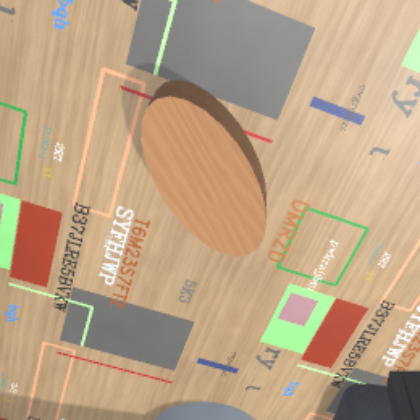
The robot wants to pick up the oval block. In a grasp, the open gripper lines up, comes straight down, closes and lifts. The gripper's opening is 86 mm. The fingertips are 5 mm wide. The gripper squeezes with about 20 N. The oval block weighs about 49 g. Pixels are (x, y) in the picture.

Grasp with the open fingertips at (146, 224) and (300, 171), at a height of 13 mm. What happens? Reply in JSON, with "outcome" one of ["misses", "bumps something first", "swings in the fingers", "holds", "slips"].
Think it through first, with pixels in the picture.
Way in: clear.
The fingers overlap it by 11 mm from their tips.
Width at the pads: 44 mm
Once gripped, the pads press on it about 10° from head-on.
Weight: about 49 g
Center of mass: (208, 172), 15 mm horizontally from the middle of where it's gripped
The pads can hold that.
Answer: {"outcome": "holds"}
